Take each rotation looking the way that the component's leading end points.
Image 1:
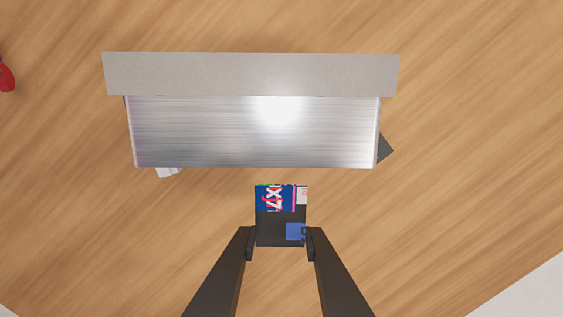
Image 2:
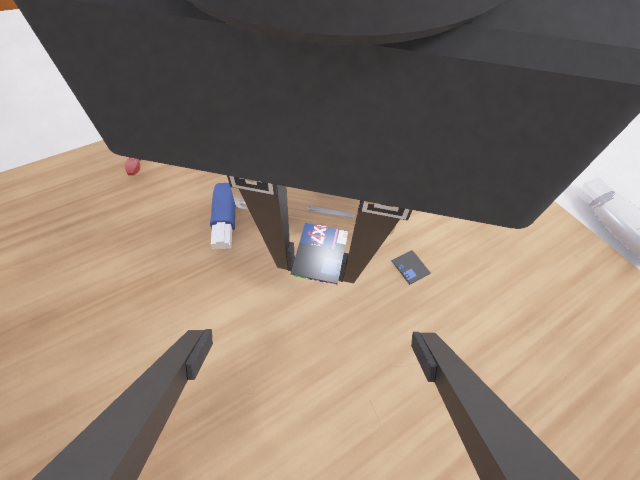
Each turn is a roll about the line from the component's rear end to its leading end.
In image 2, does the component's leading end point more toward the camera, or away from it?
Away
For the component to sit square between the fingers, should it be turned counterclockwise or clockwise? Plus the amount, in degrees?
0°
